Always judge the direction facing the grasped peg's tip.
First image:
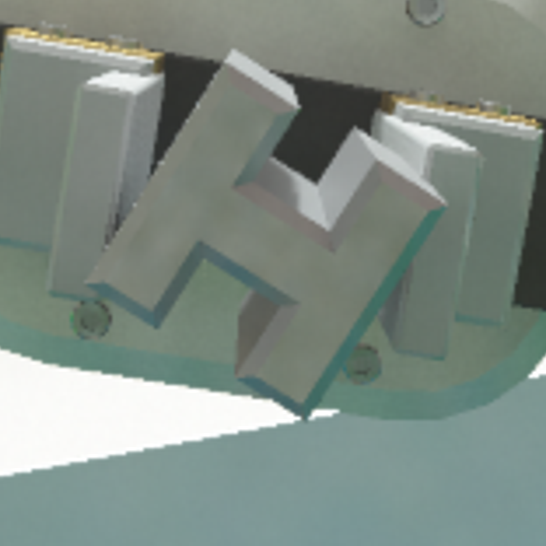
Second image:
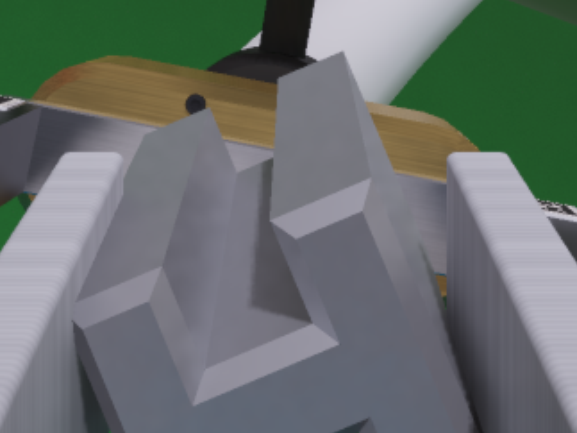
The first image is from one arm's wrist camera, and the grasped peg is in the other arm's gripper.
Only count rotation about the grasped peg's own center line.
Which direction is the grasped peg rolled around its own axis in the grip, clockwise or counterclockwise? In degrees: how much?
Clockwise, 22.9°
